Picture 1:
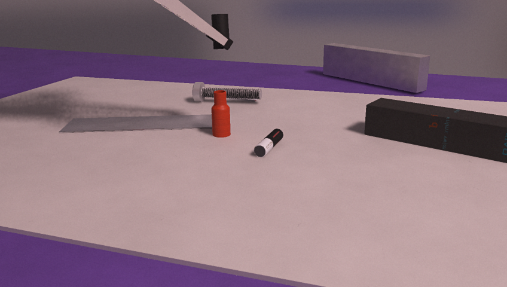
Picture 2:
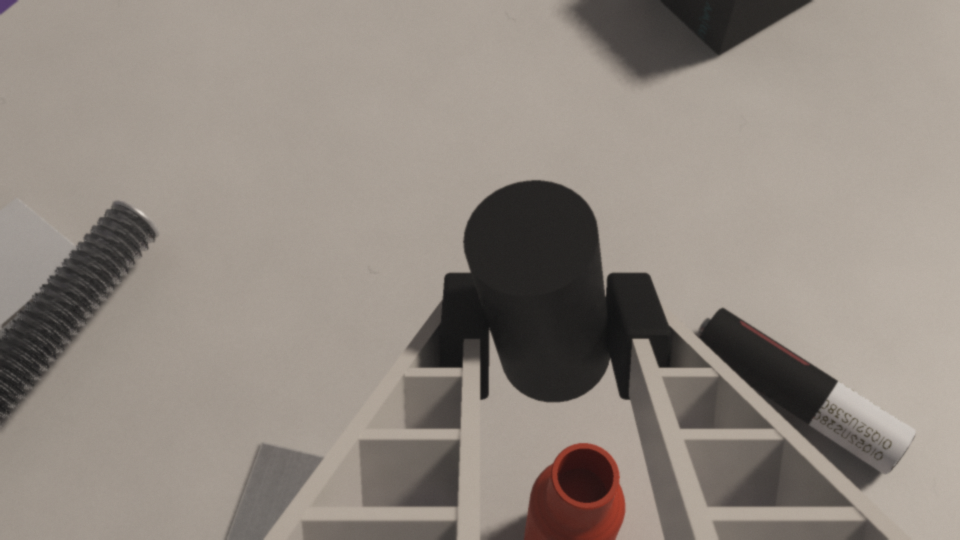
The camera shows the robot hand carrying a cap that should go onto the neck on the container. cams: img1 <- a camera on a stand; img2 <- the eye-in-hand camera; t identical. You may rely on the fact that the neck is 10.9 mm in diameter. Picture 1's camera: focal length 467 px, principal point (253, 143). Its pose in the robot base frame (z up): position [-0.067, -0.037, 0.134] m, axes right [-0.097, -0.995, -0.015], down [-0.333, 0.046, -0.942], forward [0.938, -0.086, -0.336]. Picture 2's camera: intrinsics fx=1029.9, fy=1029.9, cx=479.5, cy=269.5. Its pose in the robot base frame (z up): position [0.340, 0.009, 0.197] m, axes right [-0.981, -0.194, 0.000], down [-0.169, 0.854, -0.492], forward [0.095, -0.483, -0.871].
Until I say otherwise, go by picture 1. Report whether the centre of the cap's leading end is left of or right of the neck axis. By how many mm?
right, 3.1 mm
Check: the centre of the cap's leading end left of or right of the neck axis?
right
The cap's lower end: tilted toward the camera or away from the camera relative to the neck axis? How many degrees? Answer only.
toward, 9 deg
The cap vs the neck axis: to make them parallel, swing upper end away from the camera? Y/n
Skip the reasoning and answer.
no
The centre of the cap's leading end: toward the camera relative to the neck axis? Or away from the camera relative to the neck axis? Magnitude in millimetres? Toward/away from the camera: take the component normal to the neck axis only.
away, 7.7 mm
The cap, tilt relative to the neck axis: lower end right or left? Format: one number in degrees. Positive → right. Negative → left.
2
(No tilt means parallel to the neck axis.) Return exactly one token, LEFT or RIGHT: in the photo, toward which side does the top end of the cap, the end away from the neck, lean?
LEFT
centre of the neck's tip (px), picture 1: (219, 91)
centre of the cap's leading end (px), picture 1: (221, 48)
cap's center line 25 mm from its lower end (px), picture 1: (219, 19)
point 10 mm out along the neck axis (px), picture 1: (219, 80)
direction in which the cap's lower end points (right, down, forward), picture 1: [0.05, 0.98, 0.19]
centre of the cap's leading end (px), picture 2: (555, 351)
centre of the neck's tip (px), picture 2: (585, 475)
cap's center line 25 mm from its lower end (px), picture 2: (534, 254)
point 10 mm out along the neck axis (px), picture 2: (591, 453)
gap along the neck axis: 35.8 mm
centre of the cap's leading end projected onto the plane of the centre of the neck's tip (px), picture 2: (541, 446)
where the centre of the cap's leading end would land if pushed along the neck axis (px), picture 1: (223, 89)
